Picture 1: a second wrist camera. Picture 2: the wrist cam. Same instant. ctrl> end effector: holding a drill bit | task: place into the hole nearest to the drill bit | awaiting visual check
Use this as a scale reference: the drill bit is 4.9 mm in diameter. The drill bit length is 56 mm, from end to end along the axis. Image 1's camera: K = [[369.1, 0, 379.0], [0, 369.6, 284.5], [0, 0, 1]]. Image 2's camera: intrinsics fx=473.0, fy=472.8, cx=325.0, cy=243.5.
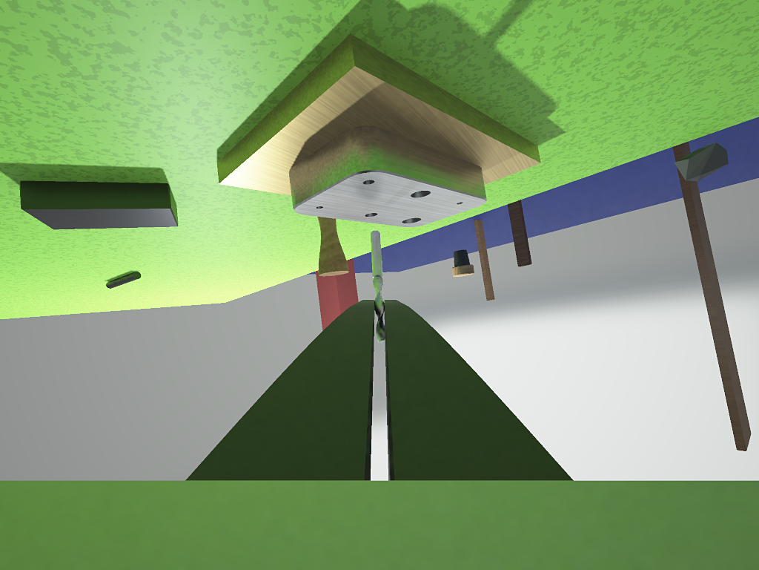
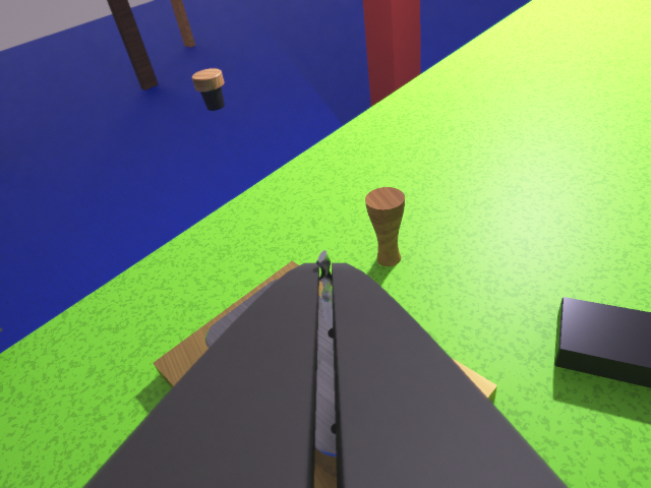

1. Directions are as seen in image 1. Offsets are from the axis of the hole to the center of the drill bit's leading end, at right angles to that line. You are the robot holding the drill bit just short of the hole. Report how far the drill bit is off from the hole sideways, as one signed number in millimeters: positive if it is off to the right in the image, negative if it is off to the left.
+0.7 mm
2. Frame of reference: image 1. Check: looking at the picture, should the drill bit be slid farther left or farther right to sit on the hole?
Farther left
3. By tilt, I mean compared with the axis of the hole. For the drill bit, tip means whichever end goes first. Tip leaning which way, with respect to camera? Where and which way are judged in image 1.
Away from the camera.
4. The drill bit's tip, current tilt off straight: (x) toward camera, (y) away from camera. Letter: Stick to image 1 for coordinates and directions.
y
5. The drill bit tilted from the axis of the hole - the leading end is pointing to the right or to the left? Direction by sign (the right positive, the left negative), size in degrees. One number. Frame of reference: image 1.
+4
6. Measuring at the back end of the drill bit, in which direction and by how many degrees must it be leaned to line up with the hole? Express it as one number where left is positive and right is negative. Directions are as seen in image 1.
-4°
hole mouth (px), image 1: (371, 214)
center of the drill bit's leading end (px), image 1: (375, 232)
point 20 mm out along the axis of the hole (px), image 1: (376, 253)
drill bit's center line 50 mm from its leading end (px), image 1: (380, 327)
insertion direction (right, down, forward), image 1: [-0.13, -0.99, 0.09]
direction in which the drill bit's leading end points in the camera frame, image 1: [-0.06, -0.91, 0.41]
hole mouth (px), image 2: (334, 332)
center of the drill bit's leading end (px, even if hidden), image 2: (330, 320)
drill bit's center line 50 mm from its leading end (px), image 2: (323, 265)
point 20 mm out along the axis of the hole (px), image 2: (329, 301)
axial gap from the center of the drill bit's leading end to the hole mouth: 9.4 mm
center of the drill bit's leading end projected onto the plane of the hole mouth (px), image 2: (333, 334)
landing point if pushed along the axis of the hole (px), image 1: (372, 214)
